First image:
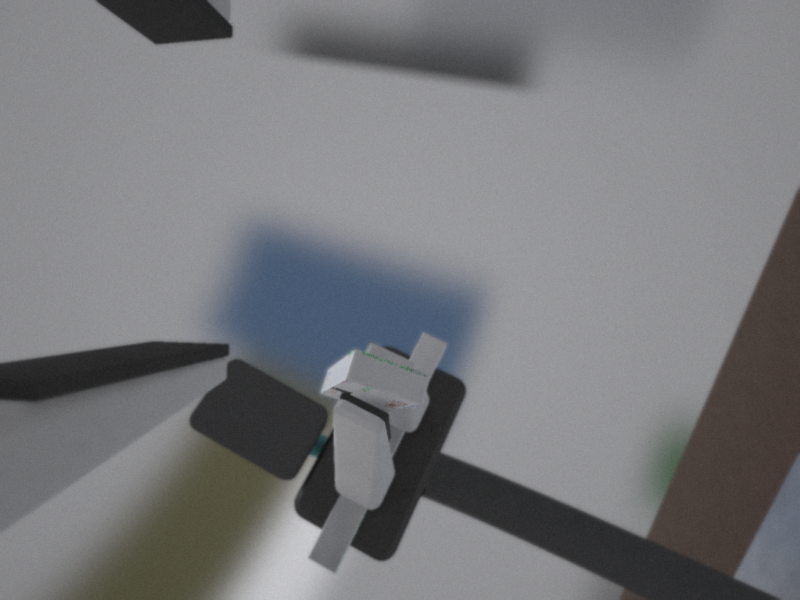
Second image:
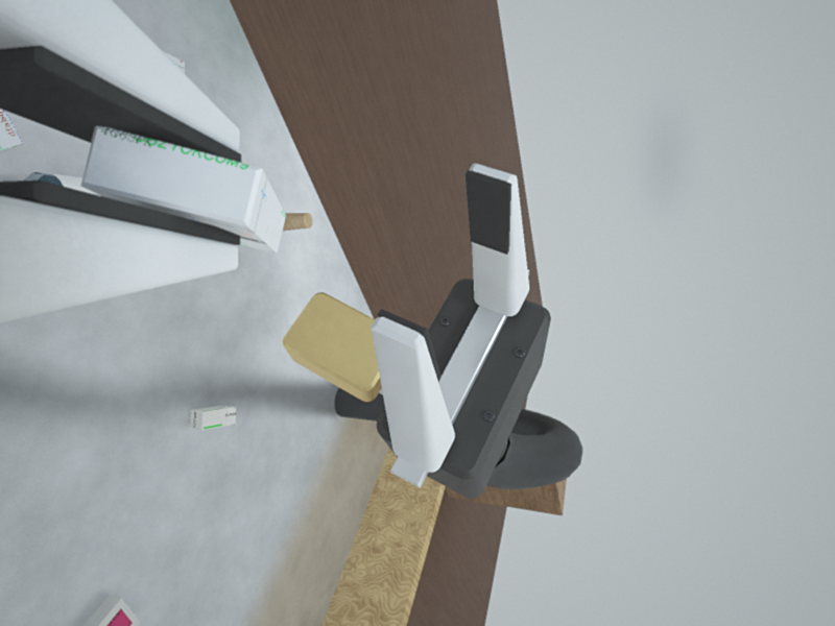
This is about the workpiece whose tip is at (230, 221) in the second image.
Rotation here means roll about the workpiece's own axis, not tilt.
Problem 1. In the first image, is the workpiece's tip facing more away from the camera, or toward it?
toward

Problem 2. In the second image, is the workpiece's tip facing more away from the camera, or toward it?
away

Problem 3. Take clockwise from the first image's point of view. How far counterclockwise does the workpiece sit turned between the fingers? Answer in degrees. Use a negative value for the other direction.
+12.1
